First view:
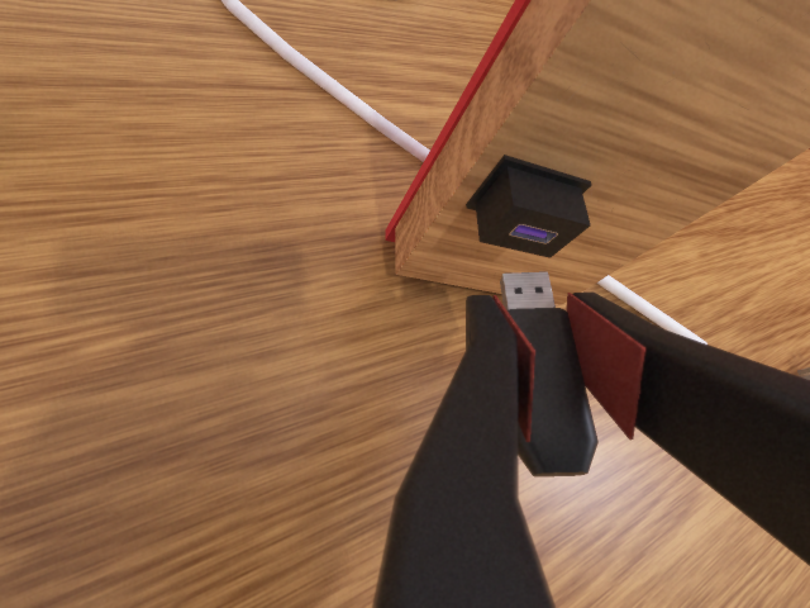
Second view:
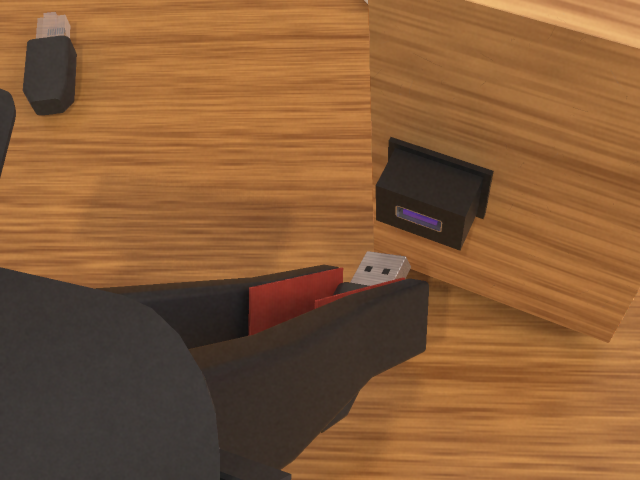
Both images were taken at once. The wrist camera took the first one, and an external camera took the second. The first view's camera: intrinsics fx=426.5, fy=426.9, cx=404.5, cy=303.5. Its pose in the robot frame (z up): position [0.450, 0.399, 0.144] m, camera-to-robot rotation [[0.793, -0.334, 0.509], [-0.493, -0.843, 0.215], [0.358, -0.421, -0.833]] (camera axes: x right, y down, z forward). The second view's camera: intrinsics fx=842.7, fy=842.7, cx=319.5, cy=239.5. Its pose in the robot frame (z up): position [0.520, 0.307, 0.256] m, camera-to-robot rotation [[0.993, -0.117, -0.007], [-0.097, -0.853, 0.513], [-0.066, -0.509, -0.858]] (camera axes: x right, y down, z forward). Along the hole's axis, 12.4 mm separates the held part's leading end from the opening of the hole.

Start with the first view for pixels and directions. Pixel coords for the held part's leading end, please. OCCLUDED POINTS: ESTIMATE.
(523, 276)
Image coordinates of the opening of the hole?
(533, 234)
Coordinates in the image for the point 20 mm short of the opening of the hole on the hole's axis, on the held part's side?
(545, 298)
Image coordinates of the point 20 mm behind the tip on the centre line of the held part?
(536, 345)
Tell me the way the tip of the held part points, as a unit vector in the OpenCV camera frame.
[-0.02, -0.87, 0.49]
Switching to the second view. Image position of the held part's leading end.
(389, 258)
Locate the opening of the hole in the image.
(418, 218)
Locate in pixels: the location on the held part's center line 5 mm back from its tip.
(381, 273)
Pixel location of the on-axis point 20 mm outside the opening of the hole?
(388, 280)
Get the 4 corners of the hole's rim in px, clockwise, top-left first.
(396, 205), (441, 221), (440, 231), (396, 215)
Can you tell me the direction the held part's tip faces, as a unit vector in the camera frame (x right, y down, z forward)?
[0.44, -0.76, 0.48]
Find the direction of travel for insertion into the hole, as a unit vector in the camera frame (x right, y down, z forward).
[0.43, -0.79, 0.44]
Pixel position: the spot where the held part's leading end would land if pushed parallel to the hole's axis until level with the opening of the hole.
(407, 221)
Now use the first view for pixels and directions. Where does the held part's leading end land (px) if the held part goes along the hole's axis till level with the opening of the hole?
(517, 238)
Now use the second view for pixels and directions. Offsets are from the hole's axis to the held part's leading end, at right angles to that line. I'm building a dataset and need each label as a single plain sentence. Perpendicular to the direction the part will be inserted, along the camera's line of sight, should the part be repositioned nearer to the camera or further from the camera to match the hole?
It should be repositioned nearer to the camera.
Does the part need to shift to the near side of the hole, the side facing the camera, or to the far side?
near
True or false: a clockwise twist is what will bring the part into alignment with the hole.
True
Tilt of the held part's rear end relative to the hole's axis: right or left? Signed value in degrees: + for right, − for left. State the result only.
-1
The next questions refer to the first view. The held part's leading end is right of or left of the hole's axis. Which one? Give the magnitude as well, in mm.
4 mm left
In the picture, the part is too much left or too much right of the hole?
Too much left
